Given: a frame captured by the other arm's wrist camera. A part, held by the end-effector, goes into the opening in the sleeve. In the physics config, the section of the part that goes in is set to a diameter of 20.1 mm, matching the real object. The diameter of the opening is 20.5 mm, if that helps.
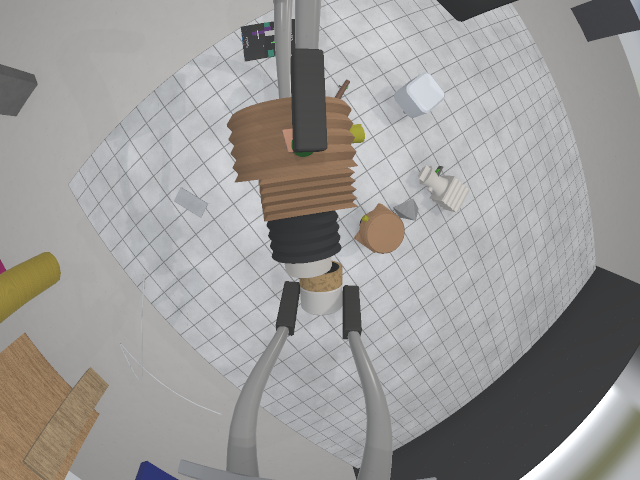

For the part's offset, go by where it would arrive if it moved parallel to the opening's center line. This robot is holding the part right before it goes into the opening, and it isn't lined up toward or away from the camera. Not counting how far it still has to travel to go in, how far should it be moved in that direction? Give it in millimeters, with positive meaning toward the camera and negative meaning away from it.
-28 mm
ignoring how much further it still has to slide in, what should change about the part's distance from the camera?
make it farther
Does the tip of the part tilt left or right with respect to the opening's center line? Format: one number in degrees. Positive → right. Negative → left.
+5
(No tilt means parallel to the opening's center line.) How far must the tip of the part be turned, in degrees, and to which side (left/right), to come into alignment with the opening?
5 degrees, left
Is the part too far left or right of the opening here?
left
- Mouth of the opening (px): (320, 267)
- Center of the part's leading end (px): (309, 268)
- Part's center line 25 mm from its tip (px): (301, 212)
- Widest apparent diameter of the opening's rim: 38 px
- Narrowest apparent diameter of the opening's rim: 13 px
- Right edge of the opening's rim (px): (339, 266)
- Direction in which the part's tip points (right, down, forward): [0.12, 0.95, 0.27]
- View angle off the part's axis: 68 deg
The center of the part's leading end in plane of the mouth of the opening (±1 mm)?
No
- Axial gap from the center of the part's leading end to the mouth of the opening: 10 mm
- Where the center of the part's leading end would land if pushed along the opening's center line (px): (310, 289)
